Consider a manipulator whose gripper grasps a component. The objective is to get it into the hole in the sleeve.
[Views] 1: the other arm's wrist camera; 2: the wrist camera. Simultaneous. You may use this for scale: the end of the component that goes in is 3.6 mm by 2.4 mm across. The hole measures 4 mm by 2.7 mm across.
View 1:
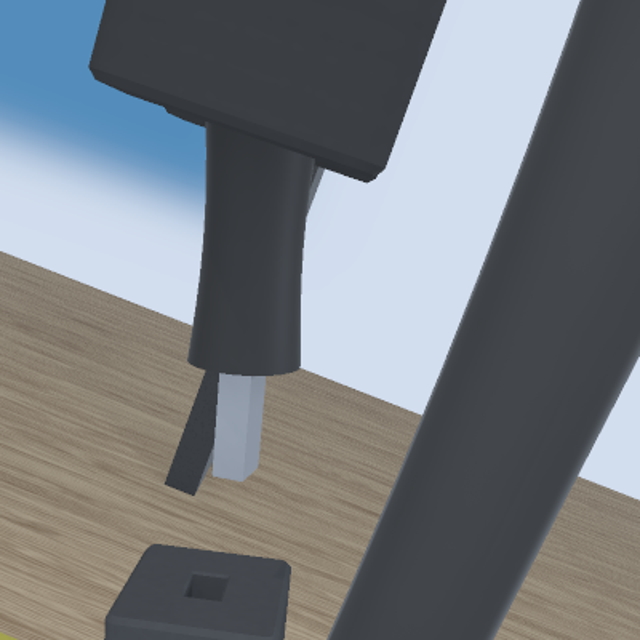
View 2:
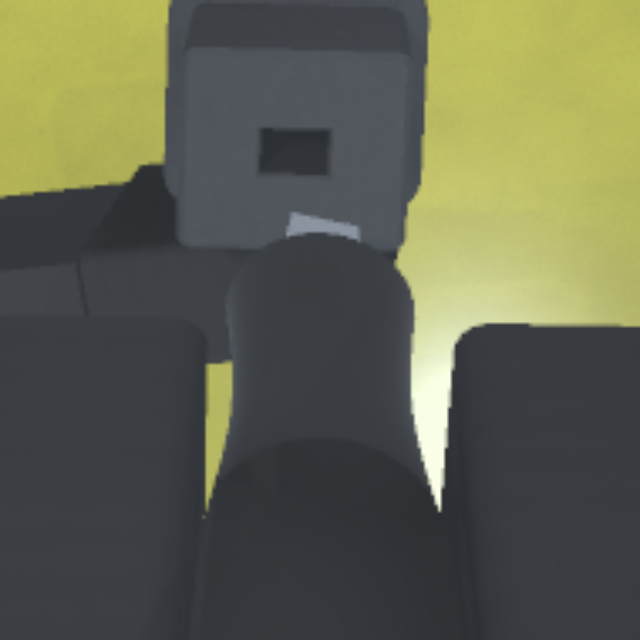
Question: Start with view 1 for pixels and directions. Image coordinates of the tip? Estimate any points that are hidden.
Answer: (235, 472)

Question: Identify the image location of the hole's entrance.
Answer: (206, 585)

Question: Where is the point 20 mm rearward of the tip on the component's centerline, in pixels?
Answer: (257, 197)

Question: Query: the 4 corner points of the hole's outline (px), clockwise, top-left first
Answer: (193, 571), (227, 576), (219, 600), (183, 595)

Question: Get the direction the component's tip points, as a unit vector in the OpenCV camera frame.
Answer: [-0.08, 0.97, 0.24]

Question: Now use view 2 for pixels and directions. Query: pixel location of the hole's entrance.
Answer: (294, 153)

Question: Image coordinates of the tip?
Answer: (320, 239)

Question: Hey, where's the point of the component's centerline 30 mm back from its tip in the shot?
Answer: (324, 582)

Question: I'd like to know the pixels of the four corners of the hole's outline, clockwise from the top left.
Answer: (261, 129), (329, 131), (328, 176), (259, 174)

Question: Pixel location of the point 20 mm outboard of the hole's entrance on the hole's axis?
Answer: (290, 311)

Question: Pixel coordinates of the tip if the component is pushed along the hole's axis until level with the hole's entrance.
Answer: (319, 176)

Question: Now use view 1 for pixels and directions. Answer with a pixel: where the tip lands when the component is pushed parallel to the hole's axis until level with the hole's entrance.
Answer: (227, 579)

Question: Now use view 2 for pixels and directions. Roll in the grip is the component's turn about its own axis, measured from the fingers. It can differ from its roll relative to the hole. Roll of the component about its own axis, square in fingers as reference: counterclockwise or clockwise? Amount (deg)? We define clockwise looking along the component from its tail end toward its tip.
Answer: Clockwise, 11°

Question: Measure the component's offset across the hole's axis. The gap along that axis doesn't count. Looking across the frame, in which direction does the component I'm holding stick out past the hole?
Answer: To the right.

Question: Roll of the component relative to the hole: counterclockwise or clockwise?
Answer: Clockwise

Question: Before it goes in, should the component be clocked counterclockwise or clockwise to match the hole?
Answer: counterclockwise

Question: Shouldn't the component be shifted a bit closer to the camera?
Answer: Yes
